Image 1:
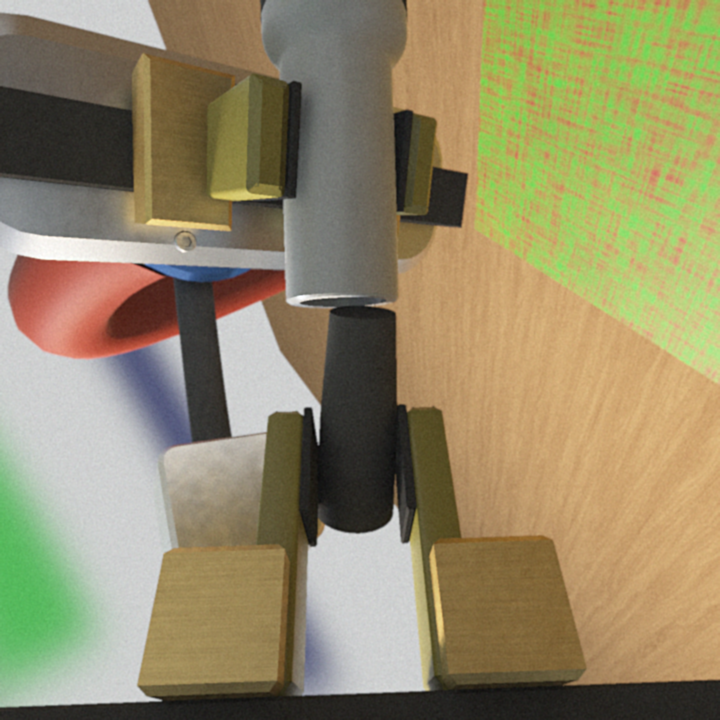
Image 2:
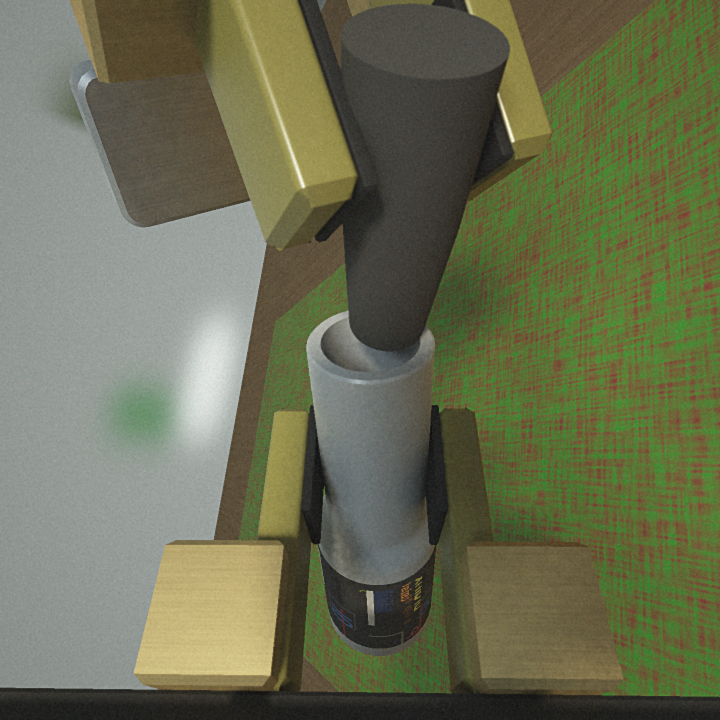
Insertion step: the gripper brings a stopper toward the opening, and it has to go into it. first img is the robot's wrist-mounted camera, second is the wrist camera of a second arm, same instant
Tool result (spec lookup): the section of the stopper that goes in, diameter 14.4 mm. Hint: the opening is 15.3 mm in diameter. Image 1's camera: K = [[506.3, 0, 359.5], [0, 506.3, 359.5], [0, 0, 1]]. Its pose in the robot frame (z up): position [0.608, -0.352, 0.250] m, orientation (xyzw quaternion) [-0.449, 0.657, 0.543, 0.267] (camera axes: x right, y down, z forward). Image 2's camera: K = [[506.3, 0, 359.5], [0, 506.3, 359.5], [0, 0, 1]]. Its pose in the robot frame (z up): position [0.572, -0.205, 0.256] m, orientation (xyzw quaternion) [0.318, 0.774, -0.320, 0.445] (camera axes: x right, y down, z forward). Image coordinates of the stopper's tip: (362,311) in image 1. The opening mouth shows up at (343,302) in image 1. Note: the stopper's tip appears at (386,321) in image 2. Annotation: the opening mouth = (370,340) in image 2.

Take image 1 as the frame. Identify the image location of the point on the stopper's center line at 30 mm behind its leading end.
(356,466)
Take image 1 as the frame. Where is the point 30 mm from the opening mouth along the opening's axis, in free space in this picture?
(348,472)
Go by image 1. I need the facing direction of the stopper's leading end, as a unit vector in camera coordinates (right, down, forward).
[0.04, -0.96, -0.29]
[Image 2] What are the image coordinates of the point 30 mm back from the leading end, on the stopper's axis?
(411,138)
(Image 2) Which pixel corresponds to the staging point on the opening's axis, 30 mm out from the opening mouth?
(363,130)
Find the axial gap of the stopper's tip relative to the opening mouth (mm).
1.9 mm
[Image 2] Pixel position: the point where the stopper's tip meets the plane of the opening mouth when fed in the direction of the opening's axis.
(386,331)
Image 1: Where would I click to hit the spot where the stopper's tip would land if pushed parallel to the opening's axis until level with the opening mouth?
(362,301)
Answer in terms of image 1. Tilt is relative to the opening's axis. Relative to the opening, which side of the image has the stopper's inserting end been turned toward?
Right
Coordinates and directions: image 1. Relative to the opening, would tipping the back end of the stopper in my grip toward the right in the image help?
Yes
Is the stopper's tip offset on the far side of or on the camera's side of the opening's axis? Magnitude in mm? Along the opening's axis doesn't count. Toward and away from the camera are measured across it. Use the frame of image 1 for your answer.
camera's side, 0.8 mm
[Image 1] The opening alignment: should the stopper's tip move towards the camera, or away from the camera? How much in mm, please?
away, 0.8 mm
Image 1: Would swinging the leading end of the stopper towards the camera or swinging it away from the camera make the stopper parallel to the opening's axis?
away
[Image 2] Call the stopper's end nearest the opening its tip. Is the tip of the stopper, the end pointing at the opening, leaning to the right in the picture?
No
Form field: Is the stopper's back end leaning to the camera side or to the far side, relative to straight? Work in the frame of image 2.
The back end leans 16° to the camera side.
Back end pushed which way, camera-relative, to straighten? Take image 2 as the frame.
Away from the camera.
